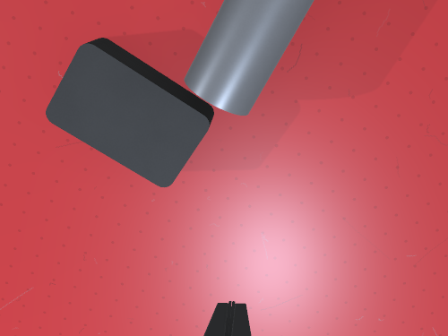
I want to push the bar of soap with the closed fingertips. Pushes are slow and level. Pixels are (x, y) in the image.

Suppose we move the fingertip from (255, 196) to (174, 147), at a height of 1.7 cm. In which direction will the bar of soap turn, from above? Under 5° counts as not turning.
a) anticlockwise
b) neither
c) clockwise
b
